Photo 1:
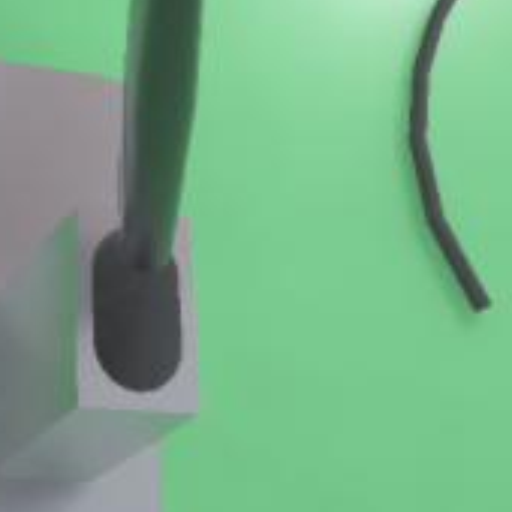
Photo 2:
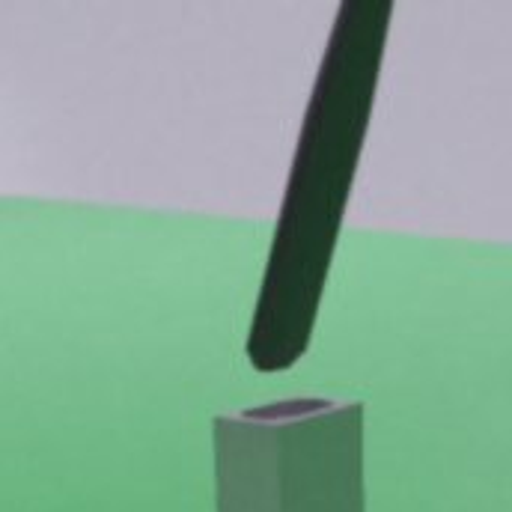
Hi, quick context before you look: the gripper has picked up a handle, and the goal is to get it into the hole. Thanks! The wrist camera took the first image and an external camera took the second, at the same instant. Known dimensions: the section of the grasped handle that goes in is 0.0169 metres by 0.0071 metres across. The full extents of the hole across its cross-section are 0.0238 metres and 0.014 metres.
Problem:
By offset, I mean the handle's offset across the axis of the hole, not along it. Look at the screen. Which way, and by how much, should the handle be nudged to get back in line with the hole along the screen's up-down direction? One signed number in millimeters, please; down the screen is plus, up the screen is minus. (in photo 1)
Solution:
+8.1 mm
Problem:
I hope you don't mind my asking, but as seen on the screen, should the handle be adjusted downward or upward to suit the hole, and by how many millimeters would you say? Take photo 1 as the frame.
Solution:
Downward, 8.1 mm
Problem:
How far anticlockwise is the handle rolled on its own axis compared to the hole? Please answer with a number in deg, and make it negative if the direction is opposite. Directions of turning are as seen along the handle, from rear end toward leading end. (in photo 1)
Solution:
1
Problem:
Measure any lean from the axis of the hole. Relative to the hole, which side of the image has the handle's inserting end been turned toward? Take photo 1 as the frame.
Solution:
Right
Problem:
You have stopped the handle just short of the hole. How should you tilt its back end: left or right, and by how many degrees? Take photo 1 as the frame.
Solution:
Right, 20°
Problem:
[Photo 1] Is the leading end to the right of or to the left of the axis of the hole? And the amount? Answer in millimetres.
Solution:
3.4 mm left
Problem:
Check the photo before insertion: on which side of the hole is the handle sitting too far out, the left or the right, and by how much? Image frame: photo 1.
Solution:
The left, 3.4 mm
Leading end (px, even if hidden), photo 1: [143, 222]
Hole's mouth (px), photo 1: [137, 305]
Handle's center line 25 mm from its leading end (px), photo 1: [151, 154]
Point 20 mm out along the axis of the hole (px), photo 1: [191, 260]
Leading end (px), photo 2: [271, 366]
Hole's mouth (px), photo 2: [288, 408]
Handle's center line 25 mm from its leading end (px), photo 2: [301, 254]
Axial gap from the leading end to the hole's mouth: 10.8 mm
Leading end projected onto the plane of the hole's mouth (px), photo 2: [273, 416]
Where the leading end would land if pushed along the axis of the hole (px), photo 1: [116, 247]
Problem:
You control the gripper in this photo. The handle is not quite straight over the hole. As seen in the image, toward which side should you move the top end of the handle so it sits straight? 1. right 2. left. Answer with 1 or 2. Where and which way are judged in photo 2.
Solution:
2
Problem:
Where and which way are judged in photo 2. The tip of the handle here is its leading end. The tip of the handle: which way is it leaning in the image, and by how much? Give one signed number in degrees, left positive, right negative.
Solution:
16°
